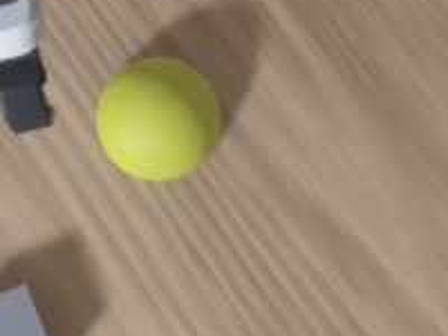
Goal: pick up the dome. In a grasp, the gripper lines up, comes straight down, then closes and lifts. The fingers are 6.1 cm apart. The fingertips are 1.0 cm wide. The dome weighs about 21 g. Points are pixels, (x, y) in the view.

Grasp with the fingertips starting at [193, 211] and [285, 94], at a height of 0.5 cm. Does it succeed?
No.
